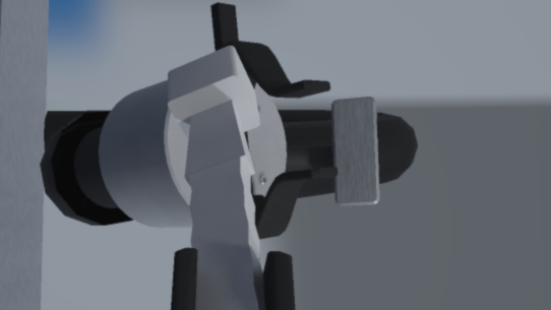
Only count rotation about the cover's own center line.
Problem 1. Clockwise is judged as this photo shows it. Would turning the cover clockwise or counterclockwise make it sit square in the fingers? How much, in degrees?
26.5° clockwise
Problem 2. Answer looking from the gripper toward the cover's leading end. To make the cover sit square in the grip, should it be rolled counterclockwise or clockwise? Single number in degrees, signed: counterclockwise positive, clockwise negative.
-26.5
